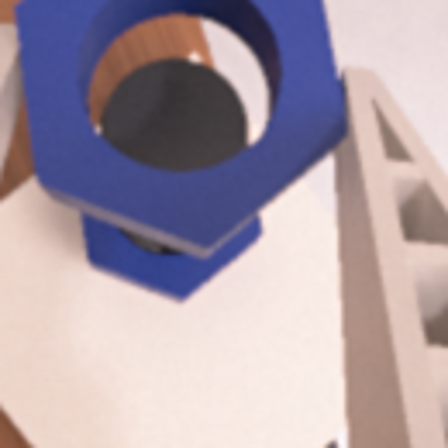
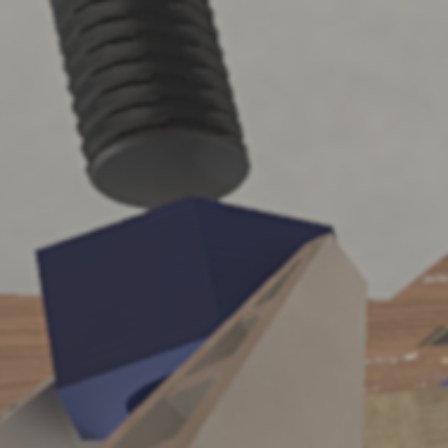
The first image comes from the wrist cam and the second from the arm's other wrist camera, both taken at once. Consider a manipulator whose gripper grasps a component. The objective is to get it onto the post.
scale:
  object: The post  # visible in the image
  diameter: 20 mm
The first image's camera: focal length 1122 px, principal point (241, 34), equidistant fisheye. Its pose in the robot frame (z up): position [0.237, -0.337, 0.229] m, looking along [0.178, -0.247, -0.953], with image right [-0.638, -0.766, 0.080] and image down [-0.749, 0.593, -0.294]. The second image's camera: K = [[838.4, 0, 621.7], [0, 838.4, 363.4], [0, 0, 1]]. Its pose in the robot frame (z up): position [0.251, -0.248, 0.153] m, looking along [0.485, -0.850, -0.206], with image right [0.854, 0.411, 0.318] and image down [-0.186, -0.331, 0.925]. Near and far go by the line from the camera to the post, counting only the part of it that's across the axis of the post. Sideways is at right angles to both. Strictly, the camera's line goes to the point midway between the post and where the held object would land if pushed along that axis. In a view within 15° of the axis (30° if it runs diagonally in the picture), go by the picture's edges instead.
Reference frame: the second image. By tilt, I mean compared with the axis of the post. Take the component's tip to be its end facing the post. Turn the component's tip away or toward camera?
toward
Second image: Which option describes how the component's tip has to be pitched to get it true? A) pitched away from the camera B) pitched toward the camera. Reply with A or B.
B
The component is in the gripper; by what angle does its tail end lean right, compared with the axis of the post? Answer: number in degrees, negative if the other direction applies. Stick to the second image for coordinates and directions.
-1
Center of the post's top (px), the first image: (175, 128)
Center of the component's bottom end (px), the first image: (178, 102)
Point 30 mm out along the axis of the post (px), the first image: (182, 65)
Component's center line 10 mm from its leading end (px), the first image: (179, 84)
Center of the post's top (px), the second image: (174, 176)
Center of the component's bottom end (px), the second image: (196, 270)
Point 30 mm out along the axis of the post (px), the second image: (224, 388)
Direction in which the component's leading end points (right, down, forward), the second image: [-0.31, -0.92, 0.25]
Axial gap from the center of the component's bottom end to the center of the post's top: 13.7 mm
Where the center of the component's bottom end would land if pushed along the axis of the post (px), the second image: (174, 177)
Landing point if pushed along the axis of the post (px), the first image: (175, 127)
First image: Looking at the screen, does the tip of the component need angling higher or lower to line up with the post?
Lower
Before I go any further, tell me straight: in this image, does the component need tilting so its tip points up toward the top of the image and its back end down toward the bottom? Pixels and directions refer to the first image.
No
